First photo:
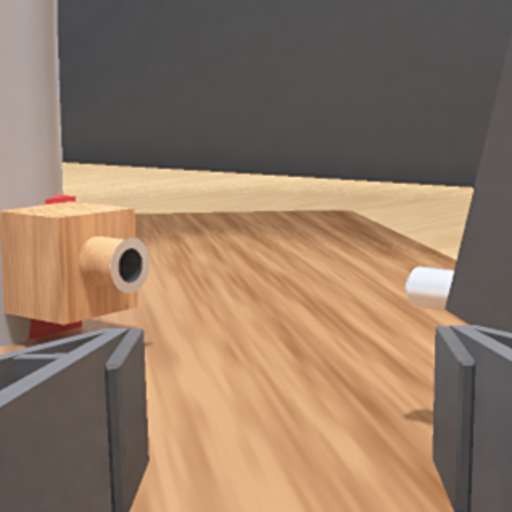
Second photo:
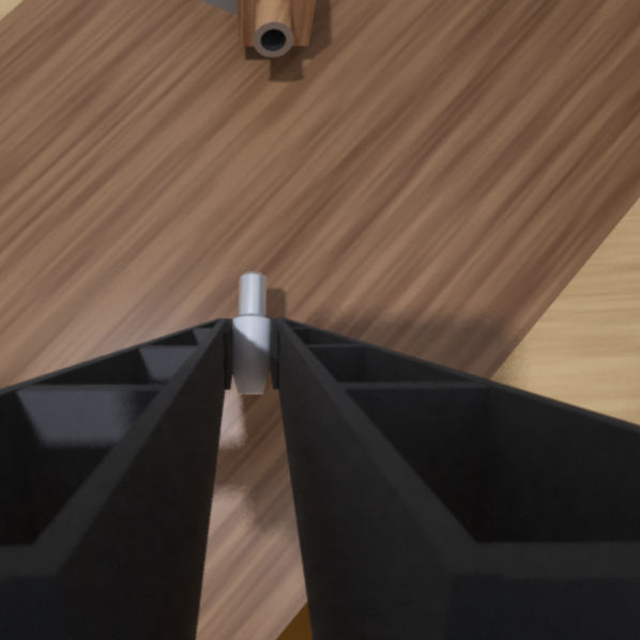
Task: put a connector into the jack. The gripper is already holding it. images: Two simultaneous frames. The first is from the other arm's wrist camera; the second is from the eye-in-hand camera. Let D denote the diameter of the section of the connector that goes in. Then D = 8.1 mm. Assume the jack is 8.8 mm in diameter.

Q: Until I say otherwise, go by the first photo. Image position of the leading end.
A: (412, 286)
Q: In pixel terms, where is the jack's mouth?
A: (130, 265)
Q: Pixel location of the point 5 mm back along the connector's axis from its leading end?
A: (434, 289)
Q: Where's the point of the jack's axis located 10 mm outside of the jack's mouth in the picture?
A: (159, 269)
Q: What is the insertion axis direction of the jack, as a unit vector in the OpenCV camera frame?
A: [-0.80, -0.17, 0.58]
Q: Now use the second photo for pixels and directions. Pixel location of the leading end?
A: (253, 274)
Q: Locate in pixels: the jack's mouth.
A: (273, 40)
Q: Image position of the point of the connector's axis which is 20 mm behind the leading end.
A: (251, 340)
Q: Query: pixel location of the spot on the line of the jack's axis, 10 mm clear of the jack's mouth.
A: (273, 66)
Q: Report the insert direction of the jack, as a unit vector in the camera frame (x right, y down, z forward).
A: [0.00, -0.99, 0.16]
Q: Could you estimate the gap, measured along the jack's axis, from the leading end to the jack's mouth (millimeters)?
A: 85.4
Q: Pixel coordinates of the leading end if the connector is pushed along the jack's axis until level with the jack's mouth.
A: (253, 25)
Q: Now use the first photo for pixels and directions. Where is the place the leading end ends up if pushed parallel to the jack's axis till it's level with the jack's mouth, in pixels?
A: (109, 246)
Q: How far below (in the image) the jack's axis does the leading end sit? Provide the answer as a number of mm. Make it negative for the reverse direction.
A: -3.9
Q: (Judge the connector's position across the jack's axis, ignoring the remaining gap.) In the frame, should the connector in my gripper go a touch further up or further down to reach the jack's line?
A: down
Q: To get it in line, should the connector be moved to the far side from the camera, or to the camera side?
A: To the far side from the camera, 7.9 mm.
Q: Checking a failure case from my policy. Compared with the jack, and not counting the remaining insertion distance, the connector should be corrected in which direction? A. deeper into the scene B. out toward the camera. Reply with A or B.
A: A
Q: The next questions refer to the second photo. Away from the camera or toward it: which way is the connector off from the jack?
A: toward
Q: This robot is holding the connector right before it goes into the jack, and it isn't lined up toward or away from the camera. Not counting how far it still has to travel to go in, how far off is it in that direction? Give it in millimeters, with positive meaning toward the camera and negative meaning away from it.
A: +5.7 mm
